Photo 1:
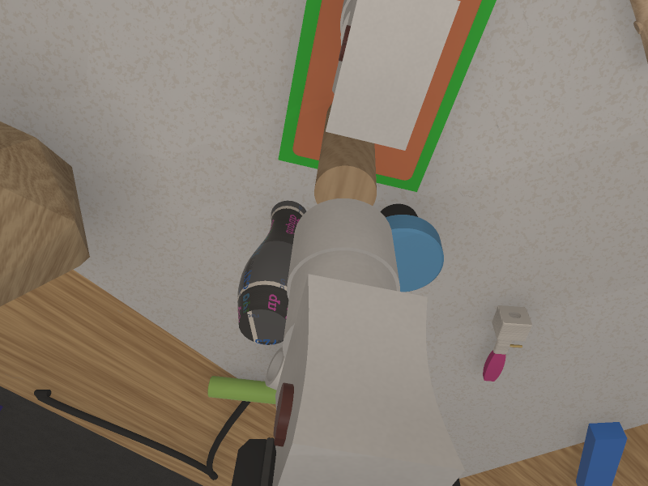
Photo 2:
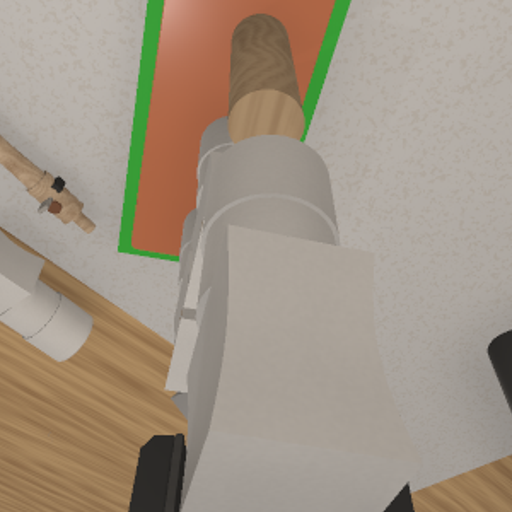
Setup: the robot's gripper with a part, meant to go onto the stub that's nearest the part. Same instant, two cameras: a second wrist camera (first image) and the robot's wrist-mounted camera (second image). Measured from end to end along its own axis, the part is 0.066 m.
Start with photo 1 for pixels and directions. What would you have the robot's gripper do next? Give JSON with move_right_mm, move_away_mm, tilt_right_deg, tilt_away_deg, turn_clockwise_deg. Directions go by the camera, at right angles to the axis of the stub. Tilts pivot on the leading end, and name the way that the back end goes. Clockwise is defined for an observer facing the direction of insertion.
{"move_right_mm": -0.1, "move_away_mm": 1.2, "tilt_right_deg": -2, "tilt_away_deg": 1, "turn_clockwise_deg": 0}
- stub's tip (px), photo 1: (345, 193)
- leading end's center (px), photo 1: (343, 239)
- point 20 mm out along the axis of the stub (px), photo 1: (342, 233)
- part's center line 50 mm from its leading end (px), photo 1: (343, 415)
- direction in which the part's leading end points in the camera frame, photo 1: [0.04, -0.60, 0.80]
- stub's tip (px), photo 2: (266, 125)
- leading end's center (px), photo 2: (269, 186)
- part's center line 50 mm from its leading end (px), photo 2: (271, 398)
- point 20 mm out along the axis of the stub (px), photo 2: (269, 169)
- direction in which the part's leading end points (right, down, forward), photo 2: [0.04, -0.60, 0.80]
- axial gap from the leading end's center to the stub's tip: 24 mm
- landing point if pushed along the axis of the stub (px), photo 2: (265, 129)
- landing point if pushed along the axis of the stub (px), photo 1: (345, 190)
